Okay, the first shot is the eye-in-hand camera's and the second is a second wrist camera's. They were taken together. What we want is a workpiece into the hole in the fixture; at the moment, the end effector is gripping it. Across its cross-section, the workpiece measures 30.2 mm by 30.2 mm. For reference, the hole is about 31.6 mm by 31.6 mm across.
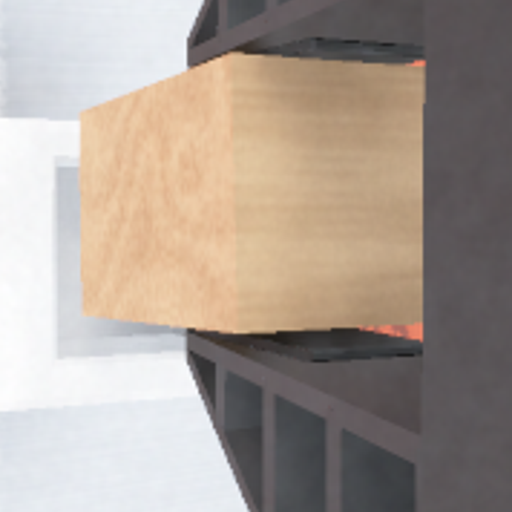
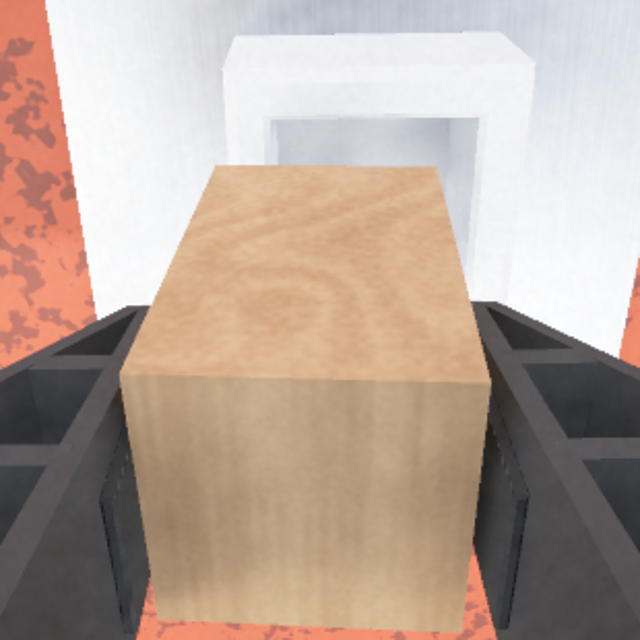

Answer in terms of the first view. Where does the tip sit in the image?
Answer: (172, 213)
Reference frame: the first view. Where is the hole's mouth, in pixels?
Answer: (148, 259)
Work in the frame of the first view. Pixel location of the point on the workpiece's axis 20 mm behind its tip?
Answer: (233, 206)
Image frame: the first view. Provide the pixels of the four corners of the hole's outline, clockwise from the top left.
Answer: (58, 162), (233, 165), (232, 349), (57, 360)
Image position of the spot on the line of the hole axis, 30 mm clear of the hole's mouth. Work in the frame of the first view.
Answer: (235, 270)
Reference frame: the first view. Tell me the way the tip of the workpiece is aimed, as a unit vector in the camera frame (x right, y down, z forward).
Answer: [-0.41, 0.06, 0.91]
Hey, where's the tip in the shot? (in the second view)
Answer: (325, 263)
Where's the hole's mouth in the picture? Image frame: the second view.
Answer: (372, 216)
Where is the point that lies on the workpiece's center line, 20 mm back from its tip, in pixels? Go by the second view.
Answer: (319, 340)
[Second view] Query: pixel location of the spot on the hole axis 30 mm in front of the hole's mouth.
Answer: (391, 316)
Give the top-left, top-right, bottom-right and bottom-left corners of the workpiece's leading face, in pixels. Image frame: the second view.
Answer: (215, 164), (436, 166), (424, 351), (229, 347)
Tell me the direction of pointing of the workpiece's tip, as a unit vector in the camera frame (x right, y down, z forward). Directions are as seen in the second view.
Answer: [0.06, -0.46, 0.89]
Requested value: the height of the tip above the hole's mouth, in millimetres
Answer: 12.5 mm
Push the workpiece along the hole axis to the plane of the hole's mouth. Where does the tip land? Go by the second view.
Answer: (323, 226)
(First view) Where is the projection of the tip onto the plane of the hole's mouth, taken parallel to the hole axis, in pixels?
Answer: (140, 212)
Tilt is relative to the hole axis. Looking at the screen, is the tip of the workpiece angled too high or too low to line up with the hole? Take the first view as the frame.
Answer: Too low
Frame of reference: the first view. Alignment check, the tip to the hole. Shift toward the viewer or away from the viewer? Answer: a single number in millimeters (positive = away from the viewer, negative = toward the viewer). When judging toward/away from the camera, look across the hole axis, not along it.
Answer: 2.2
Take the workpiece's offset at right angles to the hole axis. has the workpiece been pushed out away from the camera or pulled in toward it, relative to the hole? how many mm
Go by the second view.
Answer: pushed out away from the camera, 0.7 mm
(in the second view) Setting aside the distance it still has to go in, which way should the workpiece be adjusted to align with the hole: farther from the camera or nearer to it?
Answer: Nearer
